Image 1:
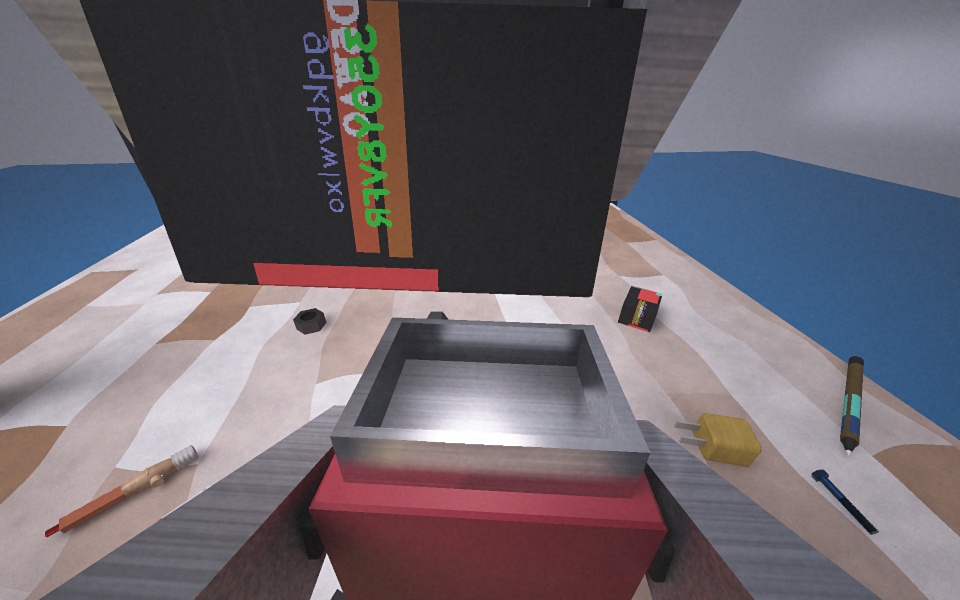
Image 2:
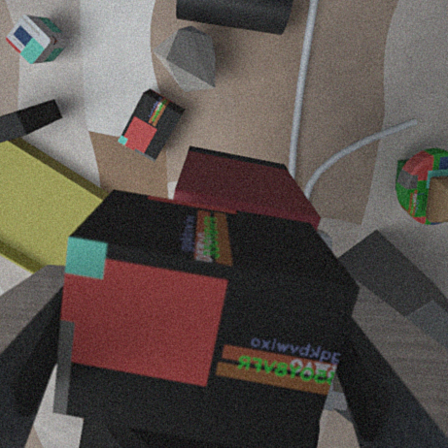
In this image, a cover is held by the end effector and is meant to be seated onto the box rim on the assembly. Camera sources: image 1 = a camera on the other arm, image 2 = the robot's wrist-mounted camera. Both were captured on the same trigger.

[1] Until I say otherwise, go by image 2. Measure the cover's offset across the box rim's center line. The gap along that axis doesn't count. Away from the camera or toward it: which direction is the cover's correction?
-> Away from the camera.
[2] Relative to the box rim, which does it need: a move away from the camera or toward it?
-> away
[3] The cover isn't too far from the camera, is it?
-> No, it isn't.
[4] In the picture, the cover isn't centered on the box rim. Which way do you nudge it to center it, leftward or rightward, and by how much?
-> Rightward, 9.9 mm
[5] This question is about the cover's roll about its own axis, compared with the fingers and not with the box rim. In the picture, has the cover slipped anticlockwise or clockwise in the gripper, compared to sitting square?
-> clockwise
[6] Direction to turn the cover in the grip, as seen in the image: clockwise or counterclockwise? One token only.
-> counterclockwise
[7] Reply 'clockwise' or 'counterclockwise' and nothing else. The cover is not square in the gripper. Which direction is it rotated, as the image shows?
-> clockwise
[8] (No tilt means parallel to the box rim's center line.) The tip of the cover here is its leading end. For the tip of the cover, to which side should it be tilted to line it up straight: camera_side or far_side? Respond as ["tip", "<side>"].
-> ["tip", "camera_side"]
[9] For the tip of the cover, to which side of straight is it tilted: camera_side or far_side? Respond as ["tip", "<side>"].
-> ["tip", "far_side"]
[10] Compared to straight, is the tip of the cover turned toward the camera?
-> No
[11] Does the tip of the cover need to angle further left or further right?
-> Further right
